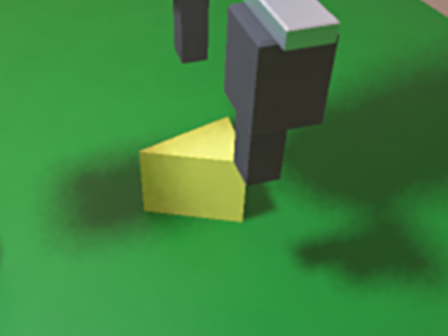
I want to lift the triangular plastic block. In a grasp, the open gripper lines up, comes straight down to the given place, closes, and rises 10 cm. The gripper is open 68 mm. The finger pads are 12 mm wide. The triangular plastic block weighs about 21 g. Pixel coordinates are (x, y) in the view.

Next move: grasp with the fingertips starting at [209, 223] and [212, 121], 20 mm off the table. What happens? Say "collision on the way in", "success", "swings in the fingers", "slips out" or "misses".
success
